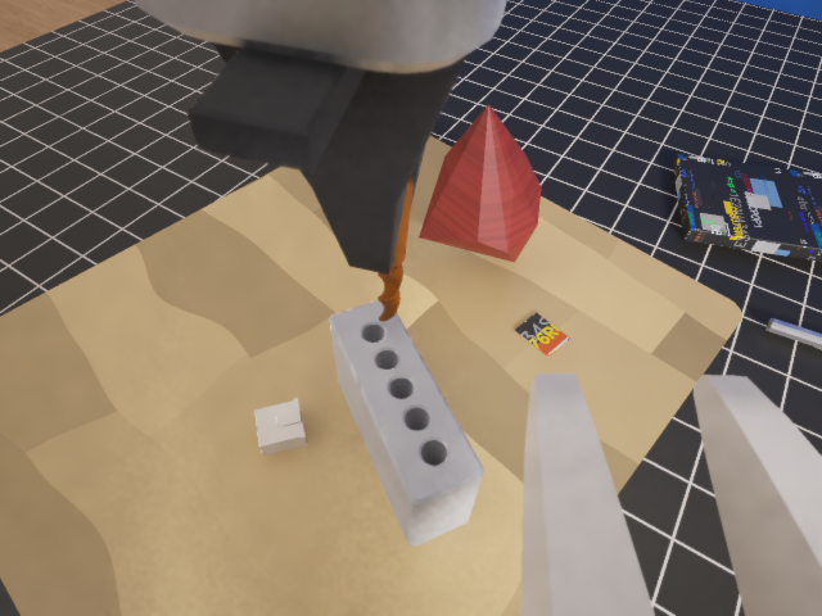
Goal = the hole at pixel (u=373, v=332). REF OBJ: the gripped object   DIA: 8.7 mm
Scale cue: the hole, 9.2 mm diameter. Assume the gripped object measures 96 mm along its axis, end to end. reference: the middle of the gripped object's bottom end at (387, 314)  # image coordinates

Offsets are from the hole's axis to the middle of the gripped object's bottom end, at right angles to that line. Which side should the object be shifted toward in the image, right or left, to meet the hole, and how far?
Left, 6.0 mm
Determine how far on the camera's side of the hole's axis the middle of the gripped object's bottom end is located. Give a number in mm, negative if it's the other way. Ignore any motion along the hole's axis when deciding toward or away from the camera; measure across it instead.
-5.2
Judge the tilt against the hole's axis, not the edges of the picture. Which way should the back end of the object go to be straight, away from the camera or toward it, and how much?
Away from the camera, 18 degrees.
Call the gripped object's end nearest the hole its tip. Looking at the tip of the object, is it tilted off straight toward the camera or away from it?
Away
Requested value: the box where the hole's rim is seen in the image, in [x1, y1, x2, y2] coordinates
[362, 323, 384, 341]
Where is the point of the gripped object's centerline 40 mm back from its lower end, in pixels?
(390, 273)
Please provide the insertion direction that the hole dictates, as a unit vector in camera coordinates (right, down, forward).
[-0.02, 0.64, 0.77]
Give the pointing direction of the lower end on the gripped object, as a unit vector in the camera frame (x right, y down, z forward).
[-0.06, 0.36, 0.93]
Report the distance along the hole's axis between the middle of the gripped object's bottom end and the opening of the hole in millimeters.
4.2 mm
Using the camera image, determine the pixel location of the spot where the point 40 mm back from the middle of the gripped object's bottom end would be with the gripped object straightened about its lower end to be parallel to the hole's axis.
(386, 242)
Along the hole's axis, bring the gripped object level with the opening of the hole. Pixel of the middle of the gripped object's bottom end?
(388, 321)
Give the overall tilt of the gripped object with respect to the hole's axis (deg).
18 degrees
